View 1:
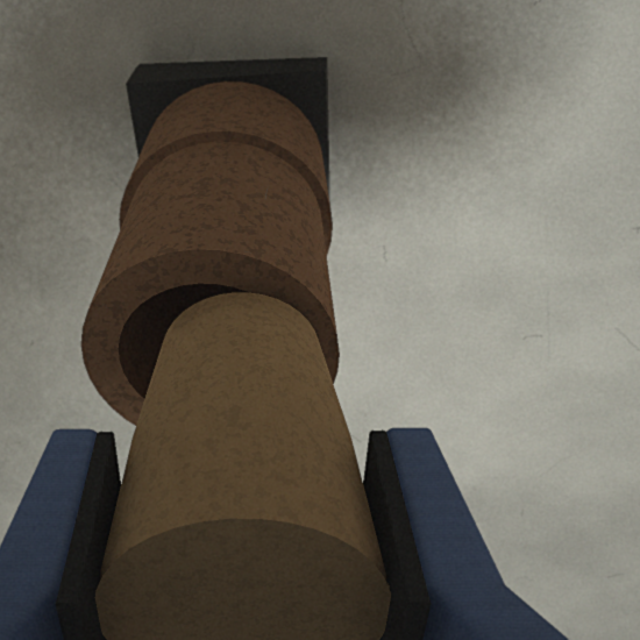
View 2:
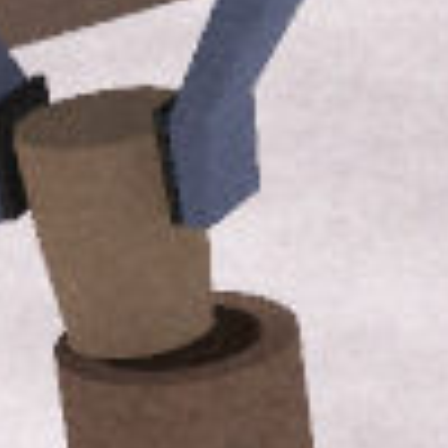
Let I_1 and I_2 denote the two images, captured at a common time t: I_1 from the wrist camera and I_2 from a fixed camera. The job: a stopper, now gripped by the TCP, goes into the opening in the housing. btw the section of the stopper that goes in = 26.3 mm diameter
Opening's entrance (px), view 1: (209, 358)
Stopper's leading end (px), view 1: (241, 356)
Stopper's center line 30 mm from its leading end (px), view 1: (242, 562)
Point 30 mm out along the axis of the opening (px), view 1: (184, 557)
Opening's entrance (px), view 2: (175, 337)
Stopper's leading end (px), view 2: (141, 329)
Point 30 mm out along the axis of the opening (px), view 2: (151, 154)
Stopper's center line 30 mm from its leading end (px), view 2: (108, 147)
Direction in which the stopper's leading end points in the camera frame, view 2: [0.20, 0.94, 0.28]
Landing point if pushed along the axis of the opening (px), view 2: (142, 339)
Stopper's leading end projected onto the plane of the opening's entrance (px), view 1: (241, 348)

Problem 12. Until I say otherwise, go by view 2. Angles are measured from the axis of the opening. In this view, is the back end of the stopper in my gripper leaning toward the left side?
Yes

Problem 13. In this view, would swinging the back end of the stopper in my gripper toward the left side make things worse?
Yes

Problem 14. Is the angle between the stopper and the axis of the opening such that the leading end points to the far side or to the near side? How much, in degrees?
Near side, 1.3°

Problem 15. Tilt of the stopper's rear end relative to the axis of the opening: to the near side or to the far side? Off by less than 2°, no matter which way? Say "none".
none

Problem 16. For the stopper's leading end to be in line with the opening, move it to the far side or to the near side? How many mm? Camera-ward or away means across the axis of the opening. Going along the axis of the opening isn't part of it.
Near side, 1 mm
